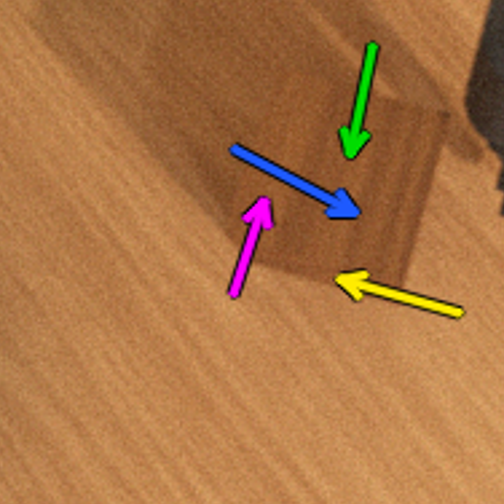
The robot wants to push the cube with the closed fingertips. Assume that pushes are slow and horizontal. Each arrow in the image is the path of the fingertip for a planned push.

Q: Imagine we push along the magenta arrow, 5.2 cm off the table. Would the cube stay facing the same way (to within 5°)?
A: No.
